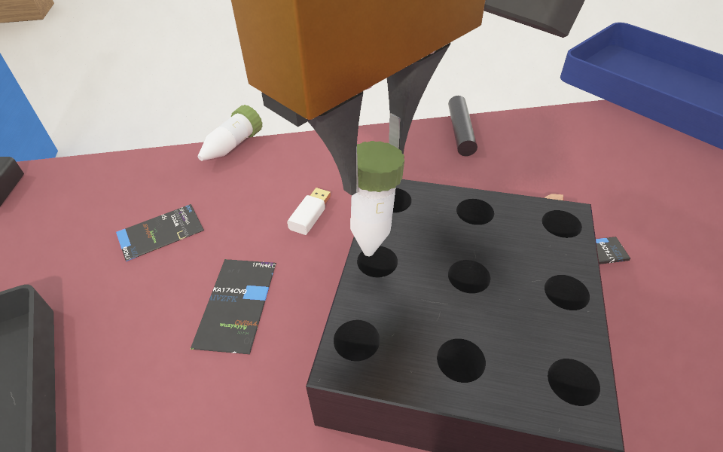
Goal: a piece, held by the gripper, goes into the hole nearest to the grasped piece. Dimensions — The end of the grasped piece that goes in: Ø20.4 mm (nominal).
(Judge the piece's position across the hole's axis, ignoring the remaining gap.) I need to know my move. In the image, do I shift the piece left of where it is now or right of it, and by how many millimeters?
Right of it, 4.7 mm

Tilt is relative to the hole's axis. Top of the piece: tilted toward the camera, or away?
Away

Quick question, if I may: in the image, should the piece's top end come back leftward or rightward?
It should come back 3.7° leftward.
